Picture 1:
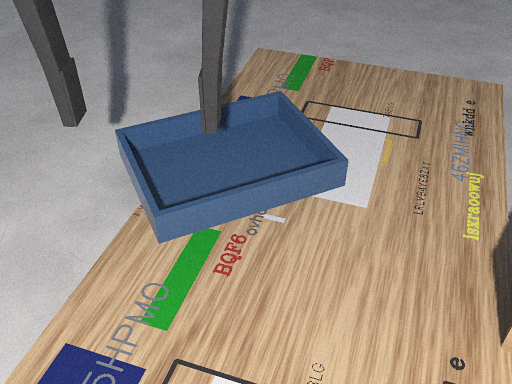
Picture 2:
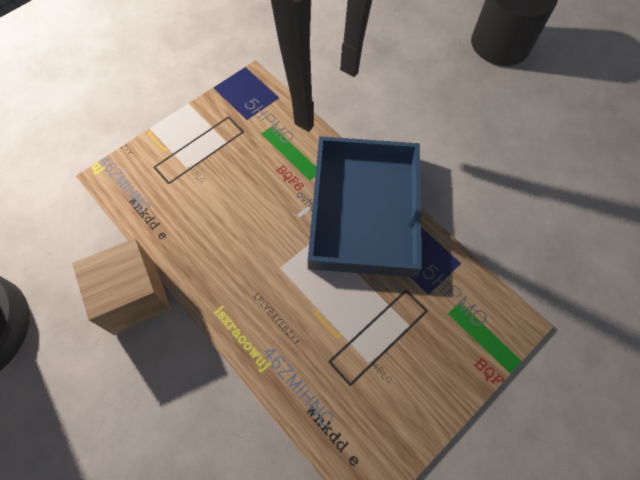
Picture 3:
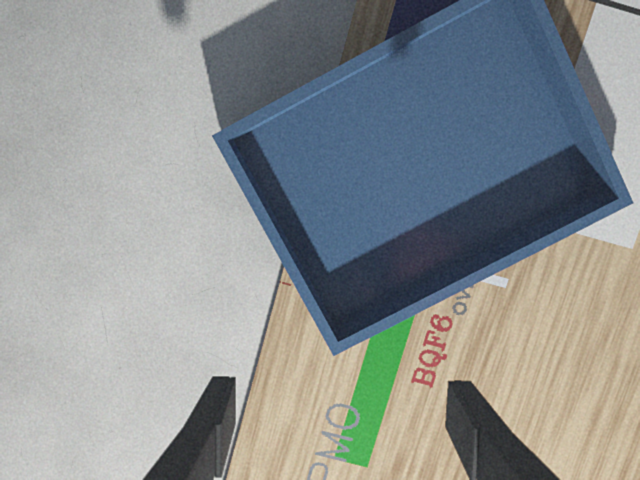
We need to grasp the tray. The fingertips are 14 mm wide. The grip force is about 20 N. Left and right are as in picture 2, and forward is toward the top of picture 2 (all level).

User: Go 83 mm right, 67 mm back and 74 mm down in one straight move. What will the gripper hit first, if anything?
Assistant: The tray
